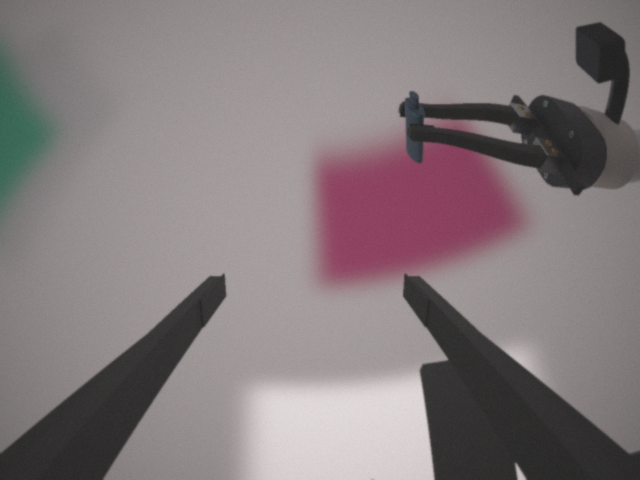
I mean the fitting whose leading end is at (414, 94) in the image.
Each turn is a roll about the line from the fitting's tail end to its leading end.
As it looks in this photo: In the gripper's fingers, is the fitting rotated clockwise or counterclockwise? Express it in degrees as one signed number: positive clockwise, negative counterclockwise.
-13
